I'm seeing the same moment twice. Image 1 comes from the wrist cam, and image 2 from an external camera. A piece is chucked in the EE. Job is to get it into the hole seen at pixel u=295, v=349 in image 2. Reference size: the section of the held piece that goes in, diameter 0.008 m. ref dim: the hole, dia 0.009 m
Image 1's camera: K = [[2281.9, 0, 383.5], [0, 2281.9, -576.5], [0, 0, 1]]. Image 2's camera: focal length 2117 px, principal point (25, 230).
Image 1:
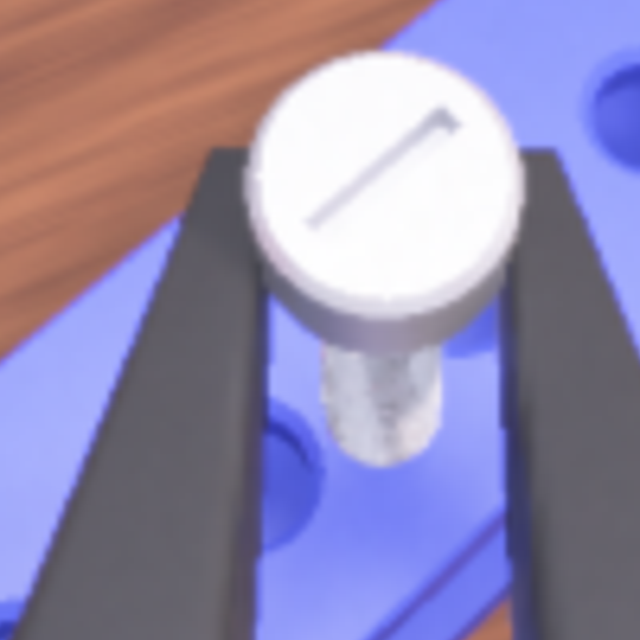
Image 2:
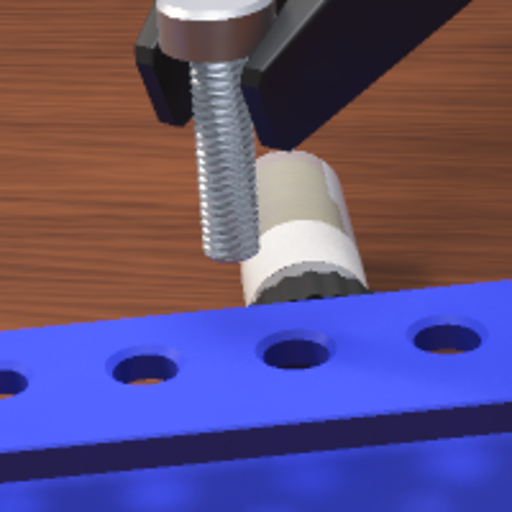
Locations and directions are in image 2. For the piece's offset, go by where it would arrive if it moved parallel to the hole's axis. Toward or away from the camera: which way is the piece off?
Away from the camera
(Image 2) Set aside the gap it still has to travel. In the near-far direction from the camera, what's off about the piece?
It's too far from the camera.
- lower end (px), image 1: (380, 408)
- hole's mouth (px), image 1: (247, 474)
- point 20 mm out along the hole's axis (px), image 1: (233, 372)
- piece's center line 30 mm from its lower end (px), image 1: (383, 224)
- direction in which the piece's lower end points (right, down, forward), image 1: [-0.01, 0.67, 0.74]
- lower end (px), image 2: (232, 250)
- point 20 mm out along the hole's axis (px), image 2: (289, 217)
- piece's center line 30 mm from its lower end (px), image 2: (218, 43)
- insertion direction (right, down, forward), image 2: [0.10, 0.89, 0.44]
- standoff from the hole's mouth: 13 mm
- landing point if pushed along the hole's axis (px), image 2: (237, 332)
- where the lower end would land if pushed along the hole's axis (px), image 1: (380, 471)
